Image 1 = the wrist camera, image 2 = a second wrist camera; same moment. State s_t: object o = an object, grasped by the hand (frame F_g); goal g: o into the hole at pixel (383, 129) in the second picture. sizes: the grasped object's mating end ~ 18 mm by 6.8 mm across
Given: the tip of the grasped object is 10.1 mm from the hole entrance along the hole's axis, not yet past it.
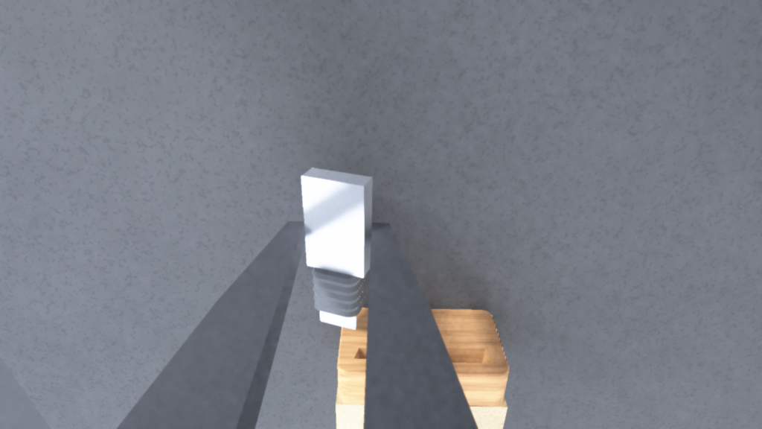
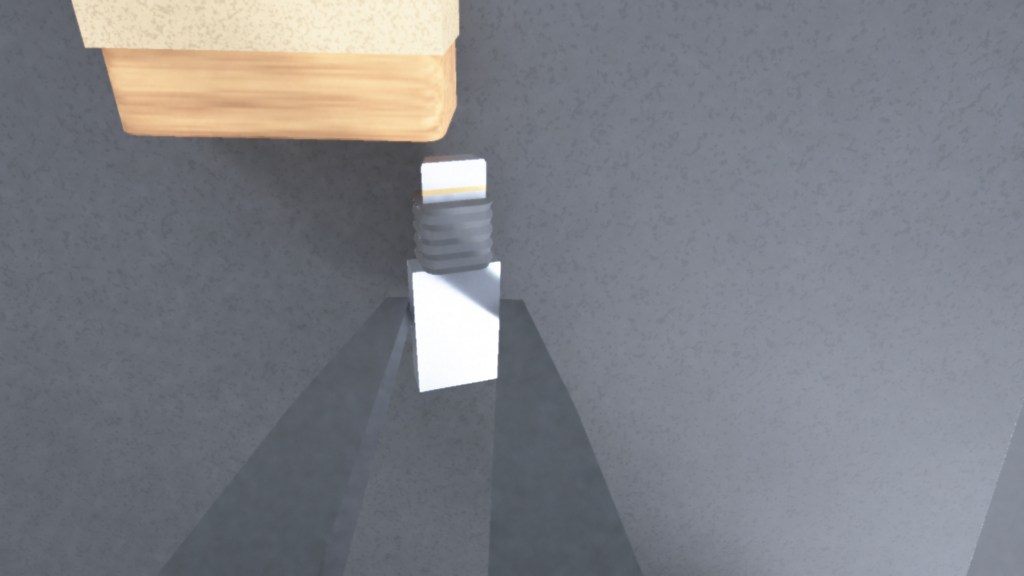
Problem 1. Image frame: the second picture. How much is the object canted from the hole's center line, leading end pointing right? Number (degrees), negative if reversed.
0
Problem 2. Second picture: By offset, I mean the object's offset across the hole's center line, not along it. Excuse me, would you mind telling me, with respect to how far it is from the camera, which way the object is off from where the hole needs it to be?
Too far from the camera
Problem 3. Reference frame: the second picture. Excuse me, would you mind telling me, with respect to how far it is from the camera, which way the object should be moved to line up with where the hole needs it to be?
Nearer the camera
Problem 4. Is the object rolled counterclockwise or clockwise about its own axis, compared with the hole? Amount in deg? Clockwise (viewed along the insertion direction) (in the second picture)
Clockwise, 19 degrees
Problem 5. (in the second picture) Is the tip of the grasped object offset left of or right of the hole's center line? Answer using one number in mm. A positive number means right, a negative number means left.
17
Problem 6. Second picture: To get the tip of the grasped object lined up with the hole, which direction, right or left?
Left
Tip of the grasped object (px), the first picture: (340, 321)
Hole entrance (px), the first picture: (373, 353)
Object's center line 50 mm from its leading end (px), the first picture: (338, 229)
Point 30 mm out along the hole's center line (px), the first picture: (374, 302)
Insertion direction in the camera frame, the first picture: [-0.02, 0.88, 0.47]
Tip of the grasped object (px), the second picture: (450, 158)
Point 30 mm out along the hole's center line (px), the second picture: (391, 237)
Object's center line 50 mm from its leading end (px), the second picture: (454, 313)
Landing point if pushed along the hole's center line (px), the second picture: (449, 121)
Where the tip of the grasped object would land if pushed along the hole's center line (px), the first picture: (341, 337)
